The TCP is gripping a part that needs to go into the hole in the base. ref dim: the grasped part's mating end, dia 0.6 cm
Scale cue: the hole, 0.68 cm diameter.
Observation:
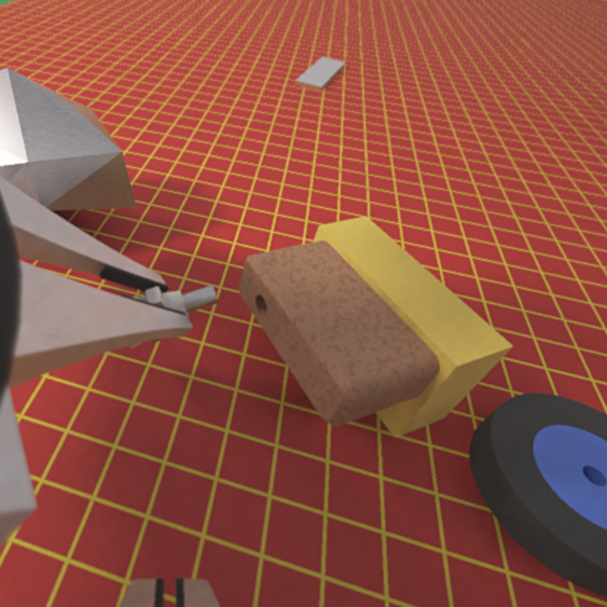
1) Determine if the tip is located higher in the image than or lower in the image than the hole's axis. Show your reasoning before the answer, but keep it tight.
Tip at (215, 294), hole at (261, 305)
Gap along the axis ≈ 12.6 mm
Pushed straight in, it lands at (250, 285)
Its miss has a component of 21.3 px up in the image
Scale that way ≈ 3.11 px/mm
Offset = 21.3 / 3.11 = 6.8 mm
=> Higher

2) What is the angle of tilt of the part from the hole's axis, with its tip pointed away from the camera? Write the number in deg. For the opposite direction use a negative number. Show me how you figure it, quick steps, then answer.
If it were straight, the part would be seen about 68° from end-on
It's seen about 87° from end-on
Its back end leans 87 - 68 = 19° farther from the camera, so its tip points closer to the camera
=> -19

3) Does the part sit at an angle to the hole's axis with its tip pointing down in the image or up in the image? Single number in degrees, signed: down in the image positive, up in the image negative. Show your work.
Tip at (215, 294)
10 mm back along its center line: (185, 303)
If it were straight, that would be at (186, 300)
The difference has a component of 2.5 px down in the image
At about 3.18 px/mm, that's 2.5 / 3.18 = 0.8 mm
Its back end leans asin(0.8 / 10) = 5° that way, so its tip points up in the image
=> -5

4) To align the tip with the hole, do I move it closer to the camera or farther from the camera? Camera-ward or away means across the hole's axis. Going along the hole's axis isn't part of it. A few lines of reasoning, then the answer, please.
Tip at (215, 294), hole at (261, 305)
Gap along the axis ≈ 12.6 mm
Pushed straight in, it lands at (250, 285)
Its miss has a component of 5.9 px farther from the camera
Scale that way ≈ 1.44 px/mm
Offset = 5.9 / 1.44 = 4.1 mm
=> Closer

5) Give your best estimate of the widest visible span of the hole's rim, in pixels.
22

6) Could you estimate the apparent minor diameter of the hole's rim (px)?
10

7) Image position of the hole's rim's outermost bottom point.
(263, 315)

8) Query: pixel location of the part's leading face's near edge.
(215, 294)

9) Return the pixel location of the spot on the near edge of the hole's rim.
(266, 304)

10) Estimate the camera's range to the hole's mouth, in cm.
14.2 cm

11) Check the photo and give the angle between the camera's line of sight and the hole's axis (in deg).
62

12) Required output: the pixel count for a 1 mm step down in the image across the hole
3.2
